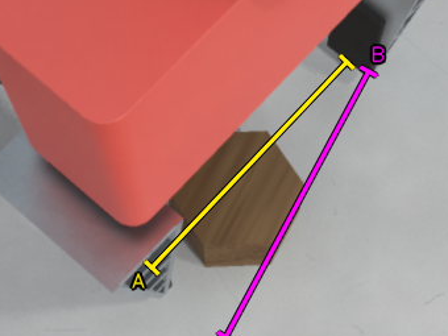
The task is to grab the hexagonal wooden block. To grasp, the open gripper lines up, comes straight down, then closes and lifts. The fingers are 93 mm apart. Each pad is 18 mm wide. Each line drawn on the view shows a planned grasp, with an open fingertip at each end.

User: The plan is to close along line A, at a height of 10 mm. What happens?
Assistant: It's held firmly, and lifts cleanly.
